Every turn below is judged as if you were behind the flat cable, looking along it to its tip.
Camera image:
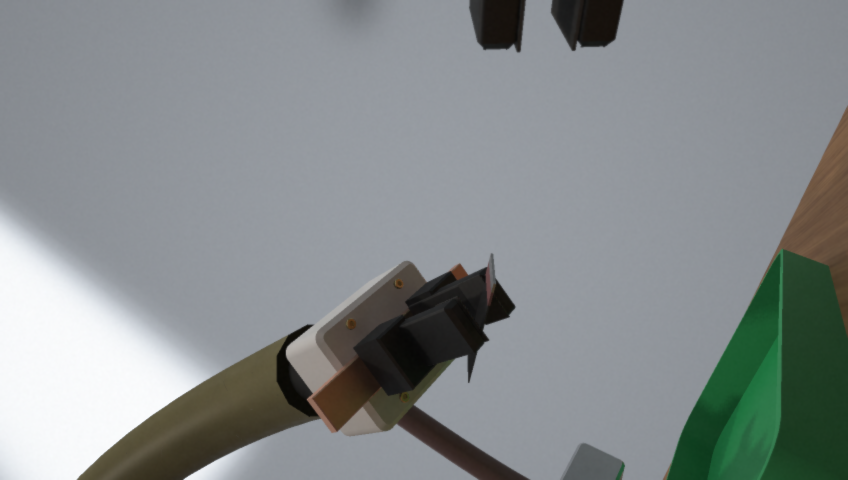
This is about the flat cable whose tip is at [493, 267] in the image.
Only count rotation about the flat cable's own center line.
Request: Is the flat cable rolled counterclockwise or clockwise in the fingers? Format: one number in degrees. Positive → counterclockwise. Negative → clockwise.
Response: -33
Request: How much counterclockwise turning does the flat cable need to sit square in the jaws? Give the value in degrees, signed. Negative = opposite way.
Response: 33
